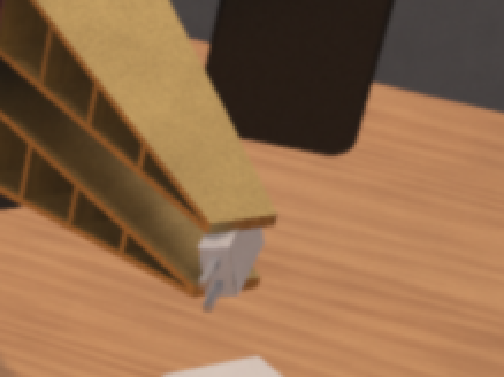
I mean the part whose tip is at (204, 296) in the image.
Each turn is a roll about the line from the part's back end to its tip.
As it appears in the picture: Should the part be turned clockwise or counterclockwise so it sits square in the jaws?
clockwise
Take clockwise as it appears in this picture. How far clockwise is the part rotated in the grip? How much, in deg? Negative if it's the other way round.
-20
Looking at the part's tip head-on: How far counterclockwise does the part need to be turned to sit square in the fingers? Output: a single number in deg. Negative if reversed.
-20
